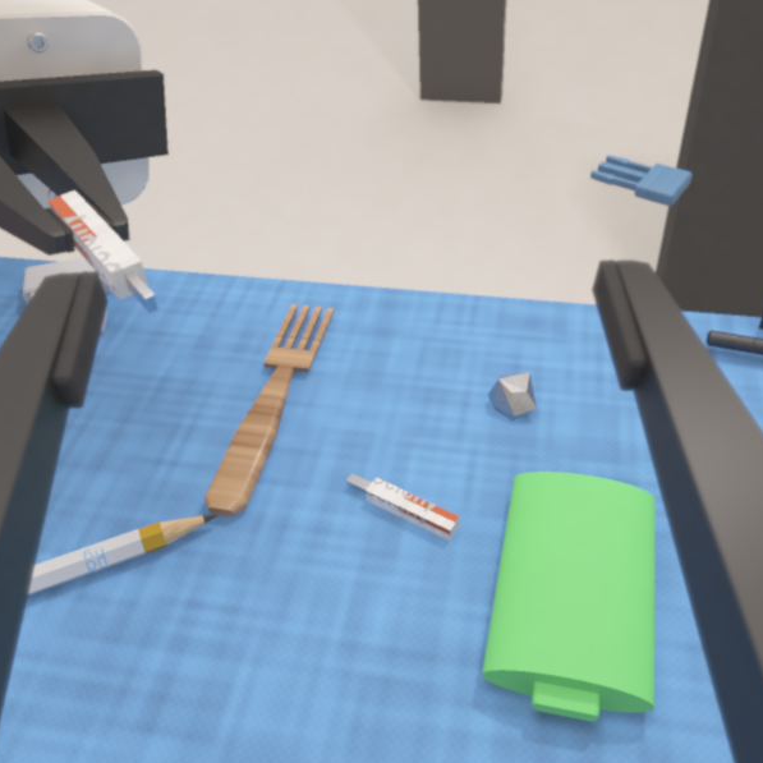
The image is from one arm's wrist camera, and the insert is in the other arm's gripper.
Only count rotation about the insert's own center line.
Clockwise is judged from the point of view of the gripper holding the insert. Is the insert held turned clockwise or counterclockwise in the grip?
clockwise

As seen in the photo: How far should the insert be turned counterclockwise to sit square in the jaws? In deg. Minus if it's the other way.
-12
